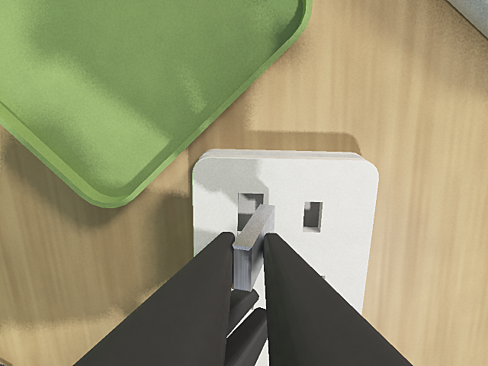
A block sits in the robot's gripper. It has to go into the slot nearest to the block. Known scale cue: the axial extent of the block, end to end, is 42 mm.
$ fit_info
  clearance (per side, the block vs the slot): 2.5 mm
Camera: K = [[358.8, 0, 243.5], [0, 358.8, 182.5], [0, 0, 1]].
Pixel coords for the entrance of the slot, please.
[250, 215]
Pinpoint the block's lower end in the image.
[267, 221]
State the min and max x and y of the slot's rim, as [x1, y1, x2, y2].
[237, 193, 263, 237]
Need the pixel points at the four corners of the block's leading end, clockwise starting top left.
[262, 205], [273, 206], [272, 237], [261, 236]
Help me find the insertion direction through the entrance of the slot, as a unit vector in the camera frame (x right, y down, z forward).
[0.02, -0.27, 0.96]
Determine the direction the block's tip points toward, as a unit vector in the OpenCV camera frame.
[0.26, -0.26, 0.93]
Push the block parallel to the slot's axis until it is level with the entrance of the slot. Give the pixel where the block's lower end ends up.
[266, 215]
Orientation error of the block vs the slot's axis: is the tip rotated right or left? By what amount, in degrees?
14° right
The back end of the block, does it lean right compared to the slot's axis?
No
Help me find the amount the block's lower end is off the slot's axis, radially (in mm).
7.2
